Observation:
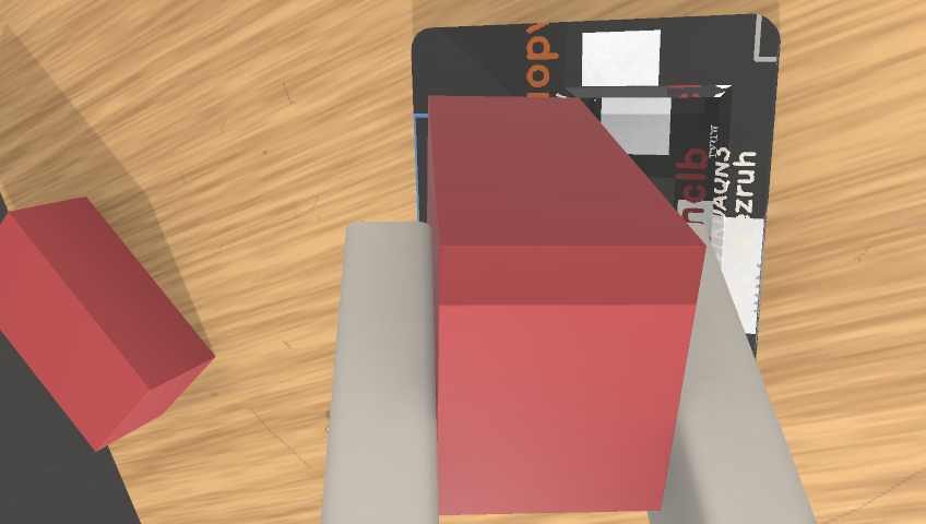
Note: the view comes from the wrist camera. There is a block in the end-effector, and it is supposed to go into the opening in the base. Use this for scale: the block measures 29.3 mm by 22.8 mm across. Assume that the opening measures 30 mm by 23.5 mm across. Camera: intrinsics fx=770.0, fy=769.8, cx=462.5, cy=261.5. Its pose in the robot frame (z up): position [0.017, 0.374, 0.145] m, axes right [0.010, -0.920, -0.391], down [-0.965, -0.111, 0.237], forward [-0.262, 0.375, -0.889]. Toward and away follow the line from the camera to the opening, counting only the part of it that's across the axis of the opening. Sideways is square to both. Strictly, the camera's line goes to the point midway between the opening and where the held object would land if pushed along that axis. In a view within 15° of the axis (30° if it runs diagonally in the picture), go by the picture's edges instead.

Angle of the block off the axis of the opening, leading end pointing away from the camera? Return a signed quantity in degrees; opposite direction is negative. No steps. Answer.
17.3

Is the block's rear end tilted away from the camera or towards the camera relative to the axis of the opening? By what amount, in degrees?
Towards, 17.3 deg

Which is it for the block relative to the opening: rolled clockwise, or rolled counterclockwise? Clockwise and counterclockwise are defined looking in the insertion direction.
Clockwise

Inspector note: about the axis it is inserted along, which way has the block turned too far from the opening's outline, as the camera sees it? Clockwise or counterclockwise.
clockwise

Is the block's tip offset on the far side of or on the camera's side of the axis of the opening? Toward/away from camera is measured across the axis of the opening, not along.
Far side

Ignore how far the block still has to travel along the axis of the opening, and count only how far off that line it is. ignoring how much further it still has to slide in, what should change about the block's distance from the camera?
make it closer

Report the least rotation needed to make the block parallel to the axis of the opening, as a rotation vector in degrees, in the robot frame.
[-26, 10, 0]

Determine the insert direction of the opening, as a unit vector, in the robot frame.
[0.00, 0.00, -1.00]

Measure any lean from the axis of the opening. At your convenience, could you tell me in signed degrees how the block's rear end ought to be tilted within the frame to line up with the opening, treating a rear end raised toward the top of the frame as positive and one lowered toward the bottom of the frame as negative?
+22.5°

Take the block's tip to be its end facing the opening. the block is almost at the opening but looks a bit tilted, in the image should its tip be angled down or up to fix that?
its tip should be angled down.

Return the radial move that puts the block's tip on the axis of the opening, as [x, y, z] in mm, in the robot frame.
[-1.2, -19.0, 0.0]

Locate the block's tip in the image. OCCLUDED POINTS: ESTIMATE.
(499, 188)

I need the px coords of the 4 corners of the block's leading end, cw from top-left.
(428, 95), (578, 97), (563, 272), (426, 272)

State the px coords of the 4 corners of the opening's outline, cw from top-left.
(574, 98), (718, 97), (707, 279), (571, 268)

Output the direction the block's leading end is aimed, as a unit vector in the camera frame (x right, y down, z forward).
[-0.06, -0.42, 0.91]

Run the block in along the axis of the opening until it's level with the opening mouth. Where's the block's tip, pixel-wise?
(533, 173)

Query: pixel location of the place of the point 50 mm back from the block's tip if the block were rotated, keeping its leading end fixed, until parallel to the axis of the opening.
(326, 264)
